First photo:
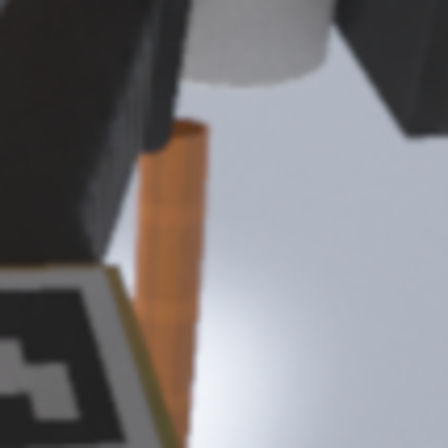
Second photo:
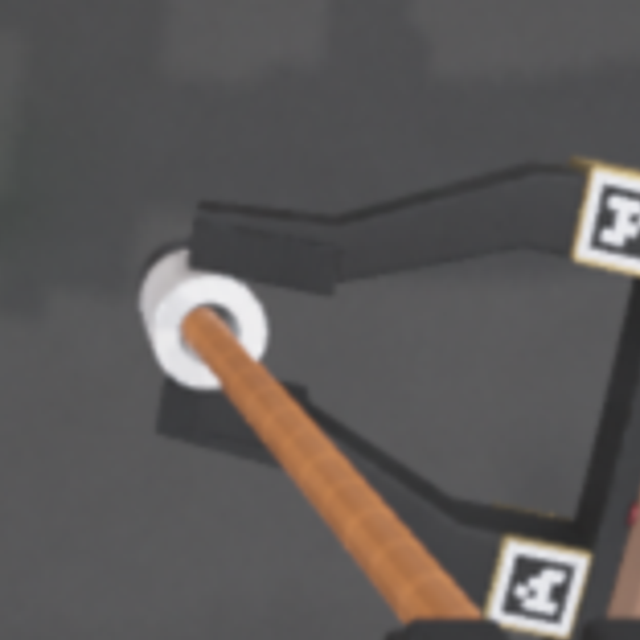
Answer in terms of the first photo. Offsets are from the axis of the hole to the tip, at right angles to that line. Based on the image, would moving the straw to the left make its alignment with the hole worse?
Yes
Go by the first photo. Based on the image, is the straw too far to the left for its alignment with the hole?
Yes
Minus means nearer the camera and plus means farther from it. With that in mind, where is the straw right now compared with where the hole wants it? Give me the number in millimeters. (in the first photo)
+2.2 mm
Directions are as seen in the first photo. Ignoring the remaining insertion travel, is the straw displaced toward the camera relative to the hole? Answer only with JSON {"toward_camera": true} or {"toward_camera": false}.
{"toward_camera": false}
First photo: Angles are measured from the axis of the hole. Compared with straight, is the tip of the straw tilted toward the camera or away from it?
The tip is tilted 6.0° away from the camera.
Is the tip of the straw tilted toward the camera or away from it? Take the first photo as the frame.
away
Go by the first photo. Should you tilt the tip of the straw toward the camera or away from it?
toward
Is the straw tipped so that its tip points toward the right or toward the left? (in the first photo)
Its tip points toward the left.
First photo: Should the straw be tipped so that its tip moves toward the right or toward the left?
Its tip should move toward the right.
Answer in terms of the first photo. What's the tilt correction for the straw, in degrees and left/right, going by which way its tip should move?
3.8° right
